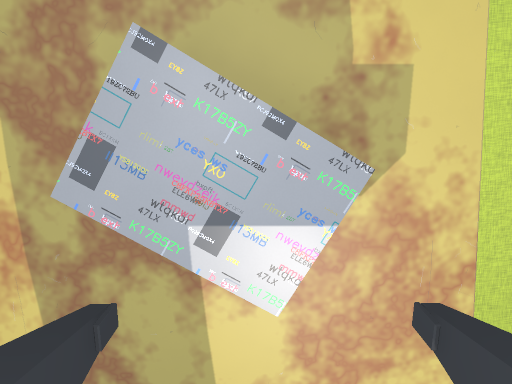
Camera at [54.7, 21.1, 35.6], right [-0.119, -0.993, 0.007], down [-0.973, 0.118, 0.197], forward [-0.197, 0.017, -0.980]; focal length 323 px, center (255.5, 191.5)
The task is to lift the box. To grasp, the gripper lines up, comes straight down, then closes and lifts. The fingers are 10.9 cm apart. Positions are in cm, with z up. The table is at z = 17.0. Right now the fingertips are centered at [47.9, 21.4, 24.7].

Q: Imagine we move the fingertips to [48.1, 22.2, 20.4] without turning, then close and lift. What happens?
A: It slips out as the fingers close.

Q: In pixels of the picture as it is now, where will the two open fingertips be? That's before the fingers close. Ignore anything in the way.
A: [137, 263] and [354, 263]

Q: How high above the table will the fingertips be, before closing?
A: 3.4 cm

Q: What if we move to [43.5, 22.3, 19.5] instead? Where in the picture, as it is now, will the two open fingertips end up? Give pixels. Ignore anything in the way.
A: [157, 334] and [354, 333]

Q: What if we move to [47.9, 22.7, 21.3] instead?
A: [120, 276] and [350, 276]
